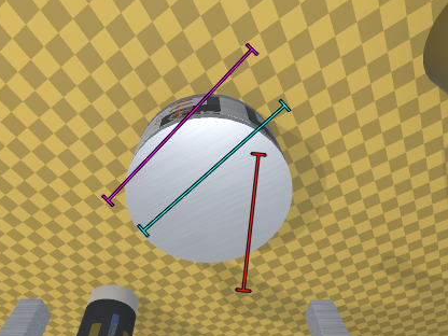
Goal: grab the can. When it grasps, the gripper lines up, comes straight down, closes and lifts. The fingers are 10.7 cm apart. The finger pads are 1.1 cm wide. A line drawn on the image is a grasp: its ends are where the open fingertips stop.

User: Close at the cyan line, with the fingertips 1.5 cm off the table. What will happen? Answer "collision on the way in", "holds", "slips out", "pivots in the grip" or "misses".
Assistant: holds
